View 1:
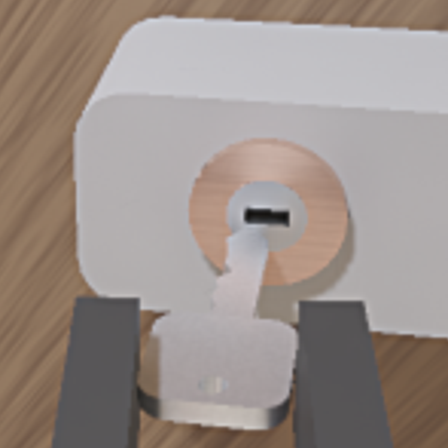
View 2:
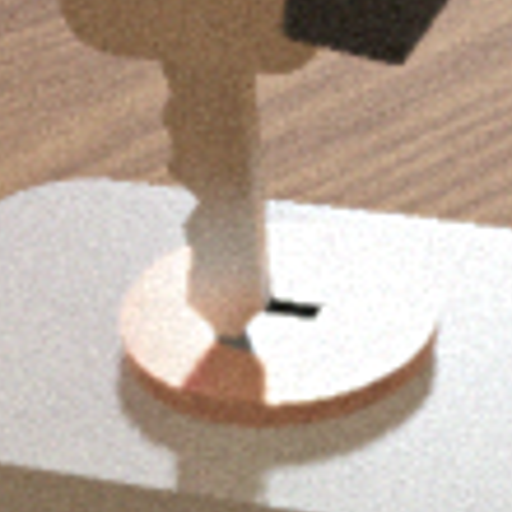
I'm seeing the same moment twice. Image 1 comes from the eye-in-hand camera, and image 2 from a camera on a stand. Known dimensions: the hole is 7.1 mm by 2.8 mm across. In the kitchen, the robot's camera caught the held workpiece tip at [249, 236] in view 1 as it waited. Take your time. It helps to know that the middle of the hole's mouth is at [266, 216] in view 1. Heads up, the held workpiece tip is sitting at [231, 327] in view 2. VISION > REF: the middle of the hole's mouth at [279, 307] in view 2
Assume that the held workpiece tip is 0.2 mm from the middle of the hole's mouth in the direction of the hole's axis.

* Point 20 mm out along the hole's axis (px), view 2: [262, 88]

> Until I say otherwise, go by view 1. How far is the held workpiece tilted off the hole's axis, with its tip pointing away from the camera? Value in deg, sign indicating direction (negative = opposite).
-2

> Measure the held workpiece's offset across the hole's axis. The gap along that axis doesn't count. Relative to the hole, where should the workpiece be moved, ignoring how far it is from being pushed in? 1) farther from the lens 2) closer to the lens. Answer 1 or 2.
2

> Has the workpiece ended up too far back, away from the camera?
Yes
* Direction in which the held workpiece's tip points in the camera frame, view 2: [0.05, 0.88, 0.47]

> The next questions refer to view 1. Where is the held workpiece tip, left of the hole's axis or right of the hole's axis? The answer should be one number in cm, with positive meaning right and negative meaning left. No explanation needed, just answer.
-0.20

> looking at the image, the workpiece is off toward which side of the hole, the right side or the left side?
the left side

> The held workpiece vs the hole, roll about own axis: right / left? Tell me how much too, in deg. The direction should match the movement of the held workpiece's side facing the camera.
0°
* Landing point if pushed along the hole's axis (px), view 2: [231, 329]
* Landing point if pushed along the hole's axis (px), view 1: [249, 236]

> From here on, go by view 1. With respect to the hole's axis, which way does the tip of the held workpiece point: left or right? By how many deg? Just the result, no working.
0°
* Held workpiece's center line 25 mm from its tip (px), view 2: [202, 54]
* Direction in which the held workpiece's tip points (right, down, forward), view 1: [0.21, -0.52, 0.83]

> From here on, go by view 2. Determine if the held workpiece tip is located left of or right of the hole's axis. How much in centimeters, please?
Left, 0.39 cm

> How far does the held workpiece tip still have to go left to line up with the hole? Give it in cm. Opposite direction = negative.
-0.39

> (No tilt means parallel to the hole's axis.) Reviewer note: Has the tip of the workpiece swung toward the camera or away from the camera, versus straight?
The tip has swung 2° away from the camera.
